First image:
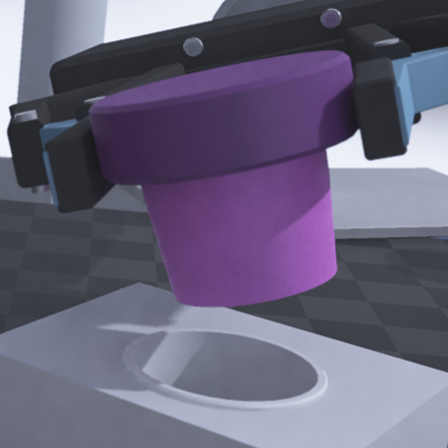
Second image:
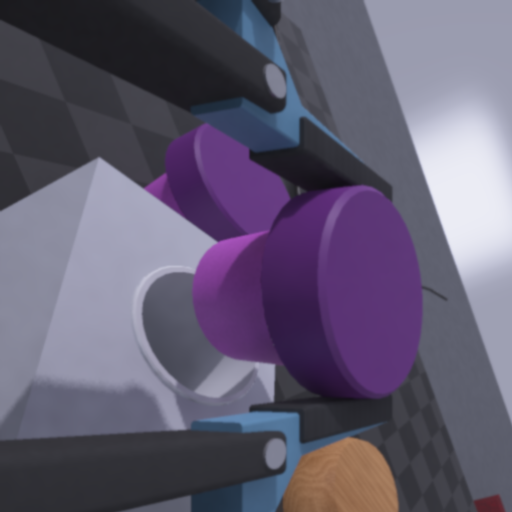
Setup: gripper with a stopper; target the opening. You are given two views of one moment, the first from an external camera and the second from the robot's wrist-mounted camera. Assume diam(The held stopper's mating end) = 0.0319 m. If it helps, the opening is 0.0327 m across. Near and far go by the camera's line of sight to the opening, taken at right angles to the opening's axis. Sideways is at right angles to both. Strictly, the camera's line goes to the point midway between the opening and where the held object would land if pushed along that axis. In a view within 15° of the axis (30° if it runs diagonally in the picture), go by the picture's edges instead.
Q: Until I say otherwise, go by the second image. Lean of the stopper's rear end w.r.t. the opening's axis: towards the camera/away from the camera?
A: Towards
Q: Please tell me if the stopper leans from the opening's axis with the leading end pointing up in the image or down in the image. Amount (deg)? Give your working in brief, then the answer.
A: Leading end at (244, 300)
30 mm back along its center line: (357, 296)
If it were straight, that would be at (353, 256)
The difference has a component of 38.4 px down in the image
At about 4.71 px/mm, that's 38.4 / 4.71 = 8.2 mm
Its rear end leans asin(8.2 / 30) = 16° that way, so its leading end points up in the image
=> Up, 16 degrees
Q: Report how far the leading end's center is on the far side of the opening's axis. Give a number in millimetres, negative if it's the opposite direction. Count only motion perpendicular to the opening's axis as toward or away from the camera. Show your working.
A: The second image: leading end at (244, 300), opening at (206, 334)
The first image: leading end at (254, 282), opening at (224, 363)
Let g be the gap along the axis, d the offset away from the second image's camera, and s the offset downward in the second image
s ≈ -4.0 mm
In the second image it looks 10.5 mm out along the axis: 0.75 g + 0.66 d + 0.01 s = 10.5
In the first image it looks 14.9 mm out along the axis: 0.93 g - 0.34 d - 0.11 s = 14.9
Solving: g = 15.1 mm, d = -1.2 mm
=> -1.2
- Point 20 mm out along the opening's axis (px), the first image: (237, 256)
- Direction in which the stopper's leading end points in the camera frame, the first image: [0.22, 0.96, 0.16]
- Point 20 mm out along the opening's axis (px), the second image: (272, 308)
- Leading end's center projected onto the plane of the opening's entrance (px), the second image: (194, 321)
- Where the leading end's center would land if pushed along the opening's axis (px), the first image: (244, 361)
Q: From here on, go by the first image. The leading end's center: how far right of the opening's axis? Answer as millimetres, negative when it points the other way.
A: 3.4
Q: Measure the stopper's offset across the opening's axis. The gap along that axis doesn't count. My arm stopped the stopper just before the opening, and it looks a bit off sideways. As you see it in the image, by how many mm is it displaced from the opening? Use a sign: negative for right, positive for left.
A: -3.4 mm
